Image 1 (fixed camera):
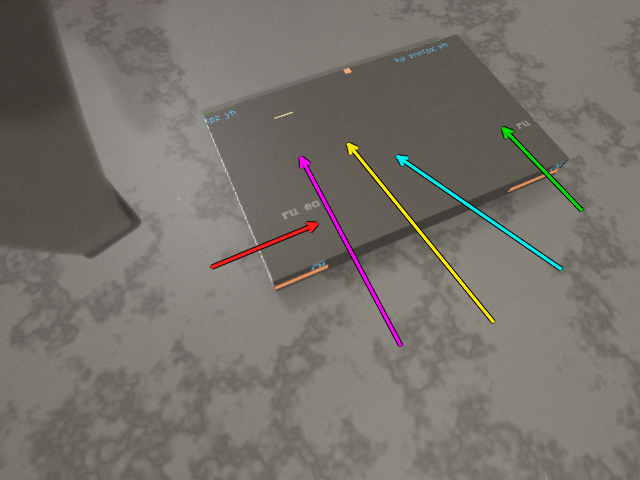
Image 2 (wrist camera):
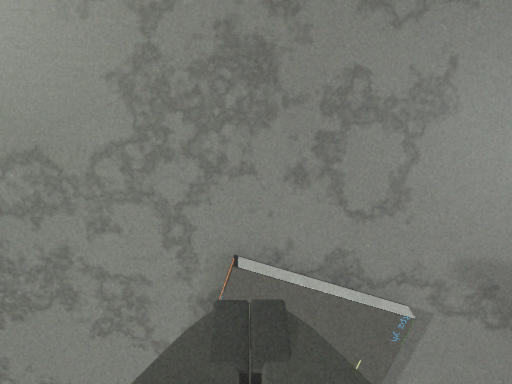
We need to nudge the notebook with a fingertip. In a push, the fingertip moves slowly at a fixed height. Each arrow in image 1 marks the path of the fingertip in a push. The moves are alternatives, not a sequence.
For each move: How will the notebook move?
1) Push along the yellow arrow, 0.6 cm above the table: It slides, and turns clockwise by about 25° (seen from above).
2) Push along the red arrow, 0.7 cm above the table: It slides, and turns counterclockwise by about 10° (seen from above).
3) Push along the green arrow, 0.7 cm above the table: It slides, and turns counterclockwise by about 20° (seen from above).
